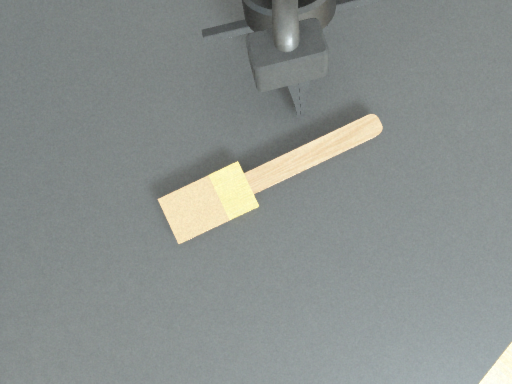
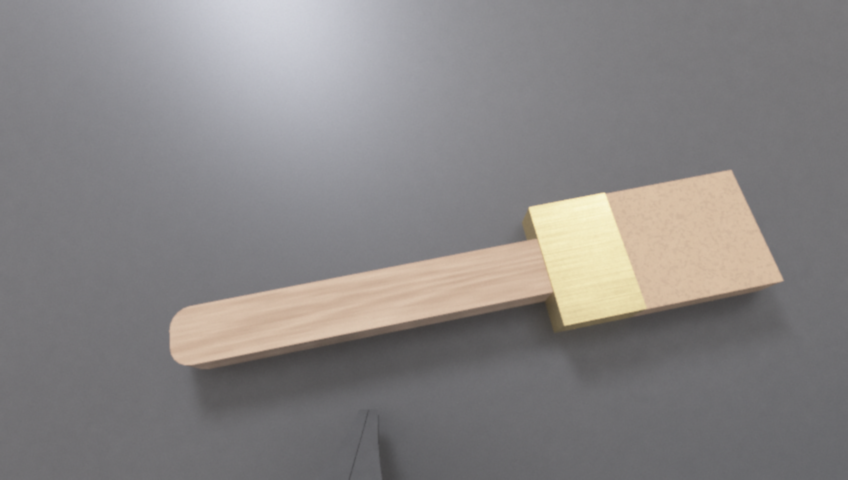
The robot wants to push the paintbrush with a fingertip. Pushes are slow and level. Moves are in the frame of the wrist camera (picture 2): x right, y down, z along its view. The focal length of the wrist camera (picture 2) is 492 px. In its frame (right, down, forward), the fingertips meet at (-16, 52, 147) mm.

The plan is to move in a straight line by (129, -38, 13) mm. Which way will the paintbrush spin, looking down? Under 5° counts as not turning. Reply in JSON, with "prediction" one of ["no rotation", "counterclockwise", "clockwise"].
{"prediction": "no rotation"}

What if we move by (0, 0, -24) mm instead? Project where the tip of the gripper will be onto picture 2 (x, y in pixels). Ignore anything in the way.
(359, 448)

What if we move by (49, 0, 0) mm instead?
(533, 414)

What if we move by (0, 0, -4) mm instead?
(367, 419)
